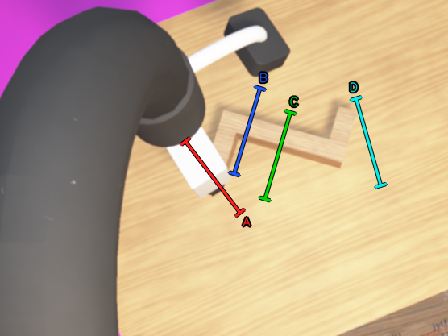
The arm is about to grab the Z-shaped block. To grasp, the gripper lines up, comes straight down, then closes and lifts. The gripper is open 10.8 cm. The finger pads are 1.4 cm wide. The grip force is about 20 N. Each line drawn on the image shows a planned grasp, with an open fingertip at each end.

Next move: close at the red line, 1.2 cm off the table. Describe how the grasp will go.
A finger catches its edge, and pushes it aside.
